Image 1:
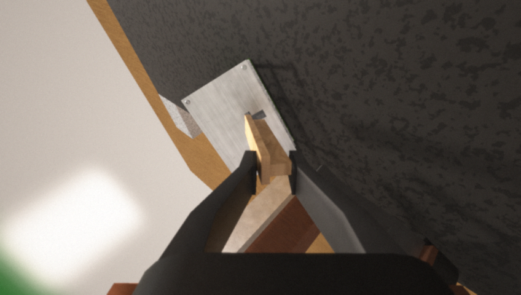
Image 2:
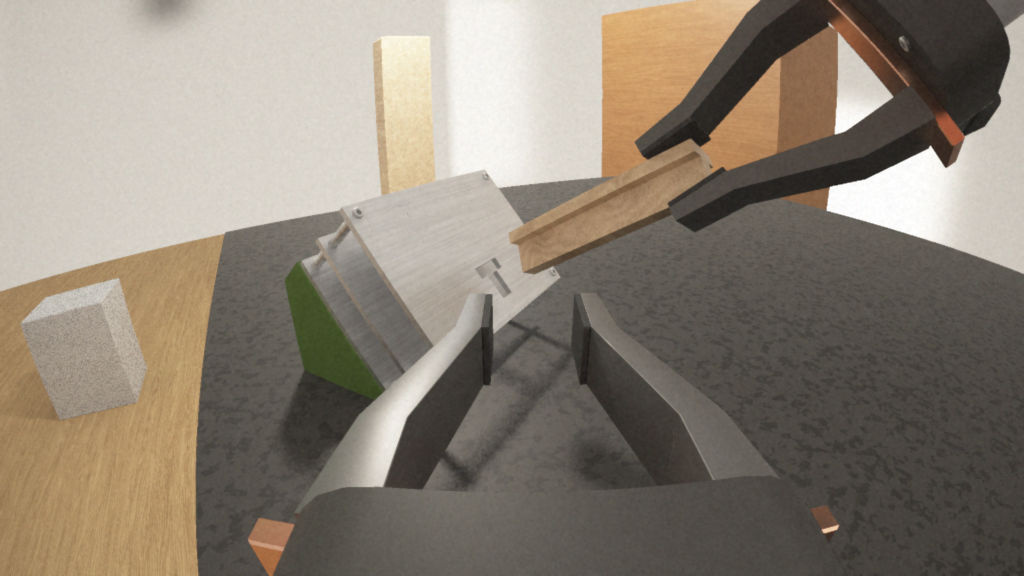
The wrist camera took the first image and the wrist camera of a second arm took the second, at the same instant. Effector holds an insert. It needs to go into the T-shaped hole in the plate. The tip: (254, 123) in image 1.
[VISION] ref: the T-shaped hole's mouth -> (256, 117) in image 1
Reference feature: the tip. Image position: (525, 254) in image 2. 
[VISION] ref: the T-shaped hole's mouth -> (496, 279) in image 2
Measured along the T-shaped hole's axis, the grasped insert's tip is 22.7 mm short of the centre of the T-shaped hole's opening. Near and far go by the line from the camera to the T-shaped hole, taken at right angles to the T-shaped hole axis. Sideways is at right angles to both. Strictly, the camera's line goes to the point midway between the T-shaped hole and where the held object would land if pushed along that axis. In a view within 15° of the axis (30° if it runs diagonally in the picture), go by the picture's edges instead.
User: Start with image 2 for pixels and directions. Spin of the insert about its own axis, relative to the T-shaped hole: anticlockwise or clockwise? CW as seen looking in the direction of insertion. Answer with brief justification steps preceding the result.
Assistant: Across its tip, its midline runs from (522, 236) to (528, 273)
Matched to the T-shaped hole, that would run from (515, 237) to (534, 272)
So it's rolled about 29° clockwise
Answer: clockwise
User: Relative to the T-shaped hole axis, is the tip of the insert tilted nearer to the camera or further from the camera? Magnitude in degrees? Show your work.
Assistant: If it were straight, the insert would be seen about 59° from end-on
It's seen about 53° from end-on
Its tail end leans 59 - 53 = 6° nearer to the camera, so its tip points further from the camera
Answer: further, 6°
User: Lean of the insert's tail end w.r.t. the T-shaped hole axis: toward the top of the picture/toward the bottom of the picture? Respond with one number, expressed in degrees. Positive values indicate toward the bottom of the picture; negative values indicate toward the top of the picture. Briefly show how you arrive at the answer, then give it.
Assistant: Tip at (525, 254)
50 mm back along its center line: (608, 215)
If it were straight, that would be at (604, 198)
The difference has a component of 15.9 px toward the bottom of the picture
At about 2.29 px/mm, that's 15.9 / 2.29 = 6.9 mm
Its tail end leans asin(6.9 / 50) = 8° that way, so its tip points toward the top of the picture
Answer: 8
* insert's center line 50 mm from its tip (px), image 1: (263, 141)
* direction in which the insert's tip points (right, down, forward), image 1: [-0.16, -0.39, 0.90]
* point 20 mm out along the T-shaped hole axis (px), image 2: (523, 260)
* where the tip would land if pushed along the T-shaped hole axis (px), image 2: (494, 276)
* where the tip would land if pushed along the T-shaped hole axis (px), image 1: (255, 118)
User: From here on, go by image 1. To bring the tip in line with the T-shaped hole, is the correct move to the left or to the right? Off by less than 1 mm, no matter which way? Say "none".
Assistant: right
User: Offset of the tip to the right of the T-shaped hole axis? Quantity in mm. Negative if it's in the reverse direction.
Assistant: -1.4
